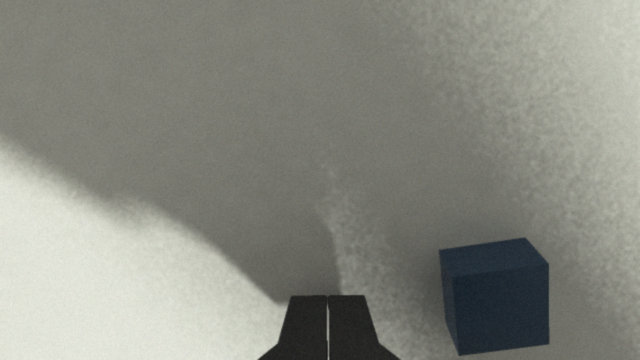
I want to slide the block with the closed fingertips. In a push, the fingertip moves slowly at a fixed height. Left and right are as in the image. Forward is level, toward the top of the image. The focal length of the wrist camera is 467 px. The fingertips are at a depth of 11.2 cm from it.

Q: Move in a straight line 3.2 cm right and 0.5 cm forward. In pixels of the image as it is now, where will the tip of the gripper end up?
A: [462, 300]

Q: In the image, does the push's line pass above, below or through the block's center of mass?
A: Through it

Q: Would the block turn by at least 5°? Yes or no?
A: No
